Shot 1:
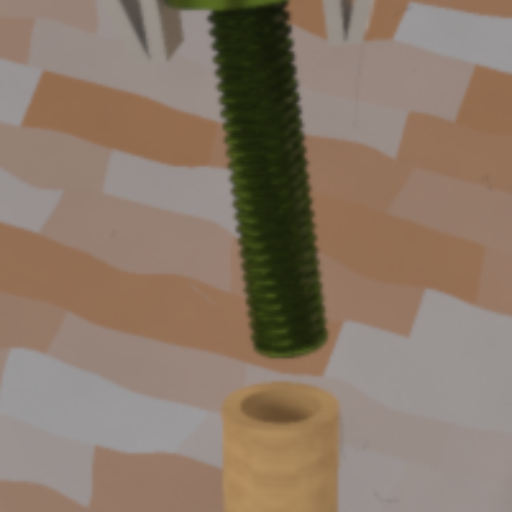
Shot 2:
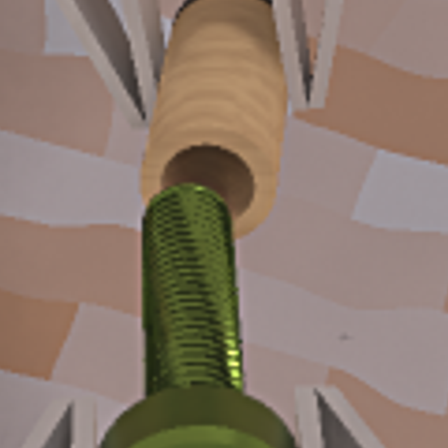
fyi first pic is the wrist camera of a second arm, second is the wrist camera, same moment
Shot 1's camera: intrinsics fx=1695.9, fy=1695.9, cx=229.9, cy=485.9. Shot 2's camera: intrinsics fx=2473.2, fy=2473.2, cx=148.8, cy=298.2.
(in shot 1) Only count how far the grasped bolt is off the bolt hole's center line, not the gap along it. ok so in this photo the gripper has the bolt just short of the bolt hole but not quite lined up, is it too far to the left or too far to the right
too far to the right
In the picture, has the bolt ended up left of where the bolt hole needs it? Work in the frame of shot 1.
No
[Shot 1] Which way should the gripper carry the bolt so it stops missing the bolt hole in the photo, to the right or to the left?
It should carry it to the left.
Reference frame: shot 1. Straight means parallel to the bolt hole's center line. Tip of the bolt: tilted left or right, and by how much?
Right by 7°
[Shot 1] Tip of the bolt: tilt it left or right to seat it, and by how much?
Left by 7°
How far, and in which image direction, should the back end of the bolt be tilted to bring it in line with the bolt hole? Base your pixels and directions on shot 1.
7° to the right
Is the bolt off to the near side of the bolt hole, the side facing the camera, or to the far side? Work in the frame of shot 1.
near
